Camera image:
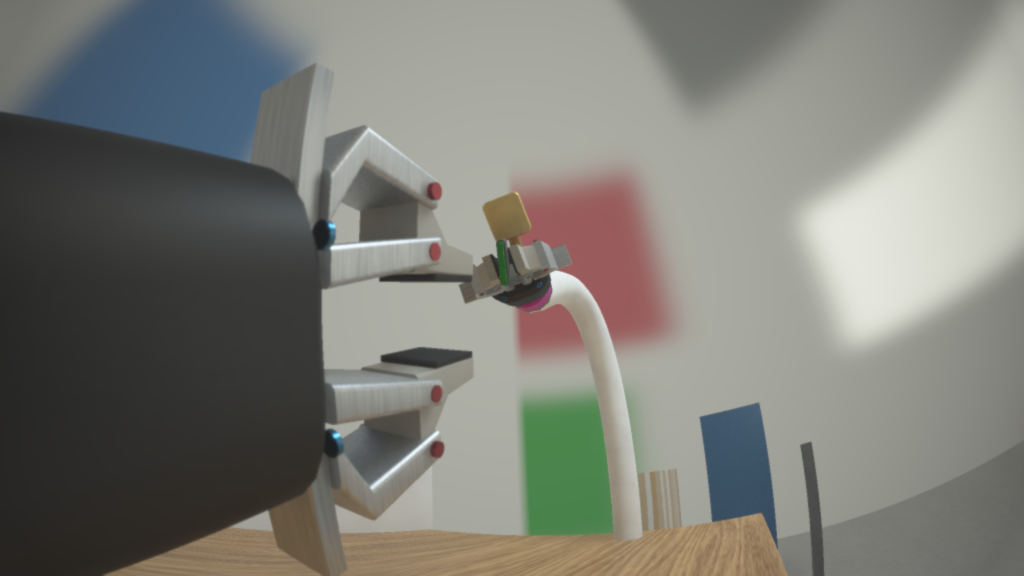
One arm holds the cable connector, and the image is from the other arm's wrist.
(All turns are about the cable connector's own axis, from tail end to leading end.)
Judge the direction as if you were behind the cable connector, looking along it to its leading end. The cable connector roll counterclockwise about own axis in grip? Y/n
yes
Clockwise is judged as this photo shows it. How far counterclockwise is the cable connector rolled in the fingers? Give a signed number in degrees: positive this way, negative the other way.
-15
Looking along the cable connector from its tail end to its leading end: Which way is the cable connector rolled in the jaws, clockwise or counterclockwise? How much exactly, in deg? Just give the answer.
15° counterclockwise
